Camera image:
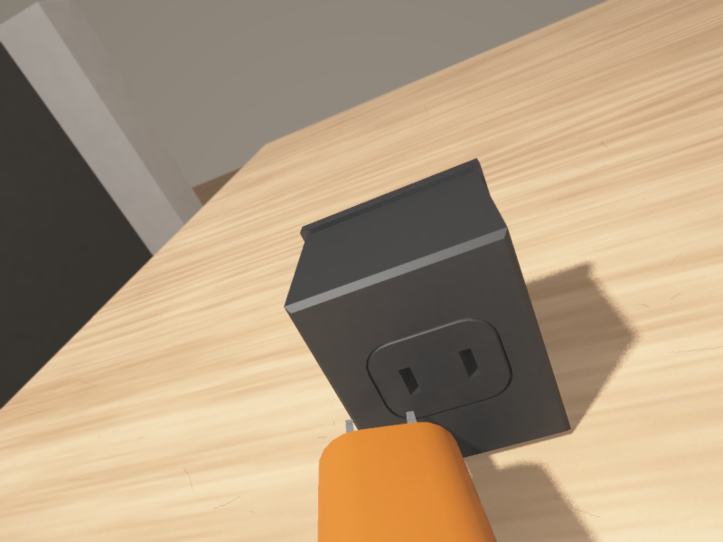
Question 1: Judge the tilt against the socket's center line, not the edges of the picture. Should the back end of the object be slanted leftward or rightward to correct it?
It should be slanted leftward.
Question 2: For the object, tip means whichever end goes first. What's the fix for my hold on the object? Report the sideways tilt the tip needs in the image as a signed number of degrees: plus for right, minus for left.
7°
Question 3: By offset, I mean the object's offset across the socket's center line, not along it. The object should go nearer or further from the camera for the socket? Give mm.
Nearer, 11.2 mm.
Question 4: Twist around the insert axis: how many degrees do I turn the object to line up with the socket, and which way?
18°, counterclockwise
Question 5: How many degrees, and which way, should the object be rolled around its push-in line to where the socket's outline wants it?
18° counterclockwise.
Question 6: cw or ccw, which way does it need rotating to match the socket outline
ccw
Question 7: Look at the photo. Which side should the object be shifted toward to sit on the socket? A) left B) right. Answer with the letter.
B
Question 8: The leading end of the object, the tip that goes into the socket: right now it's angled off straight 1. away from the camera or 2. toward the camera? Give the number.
1
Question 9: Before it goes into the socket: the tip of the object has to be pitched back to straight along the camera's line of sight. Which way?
Toward the lens
